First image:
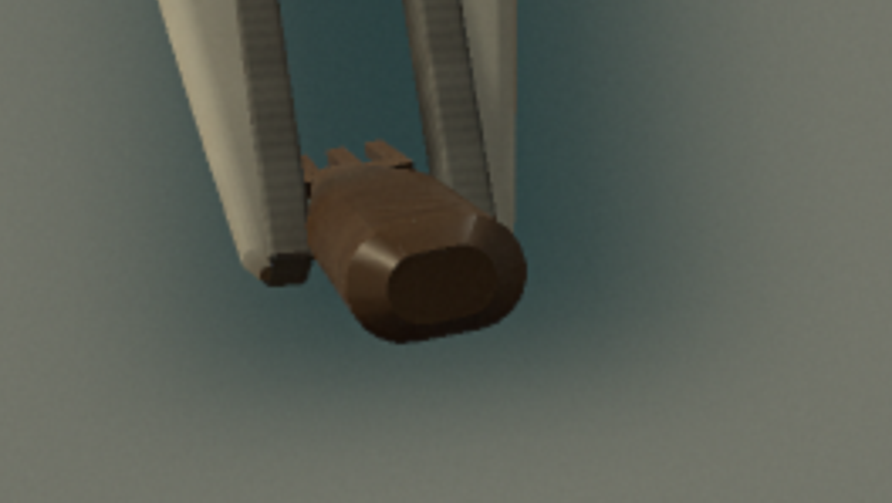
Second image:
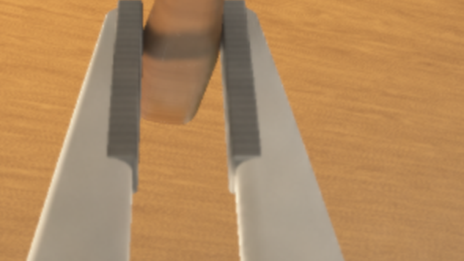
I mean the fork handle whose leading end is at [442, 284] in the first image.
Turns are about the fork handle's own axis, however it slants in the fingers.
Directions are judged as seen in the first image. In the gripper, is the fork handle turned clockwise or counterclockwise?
counterclockwise
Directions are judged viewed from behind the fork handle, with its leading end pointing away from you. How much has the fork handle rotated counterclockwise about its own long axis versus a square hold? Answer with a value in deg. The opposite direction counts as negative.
-6
